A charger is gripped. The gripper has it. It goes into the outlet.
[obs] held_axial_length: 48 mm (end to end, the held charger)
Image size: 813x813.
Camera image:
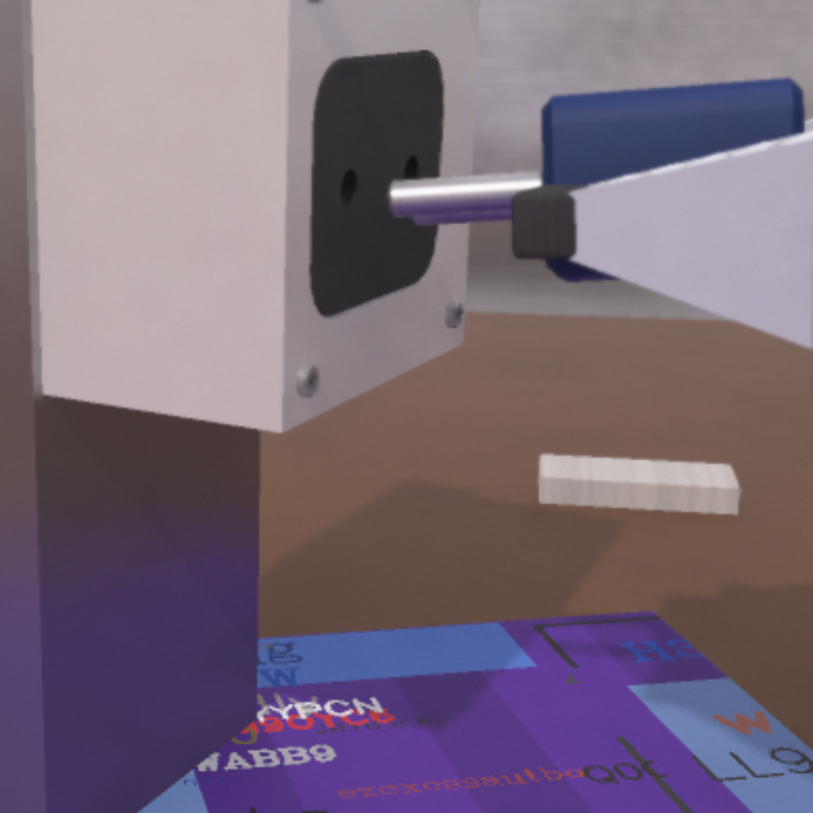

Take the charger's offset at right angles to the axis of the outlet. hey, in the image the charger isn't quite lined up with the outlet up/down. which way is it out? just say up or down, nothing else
down
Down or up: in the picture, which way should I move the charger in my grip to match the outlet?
up
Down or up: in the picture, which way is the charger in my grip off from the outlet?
down
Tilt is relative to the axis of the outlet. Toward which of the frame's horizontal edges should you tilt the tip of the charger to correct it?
Toward the top edge
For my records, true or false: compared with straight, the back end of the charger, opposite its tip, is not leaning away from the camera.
False
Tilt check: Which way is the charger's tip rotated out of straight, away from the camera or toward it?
The tip is rotated 15.7° toward the camera.
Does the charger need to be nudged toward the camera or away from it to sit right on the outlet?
Away from it
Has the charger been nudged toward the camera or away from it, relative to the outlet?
Toward it
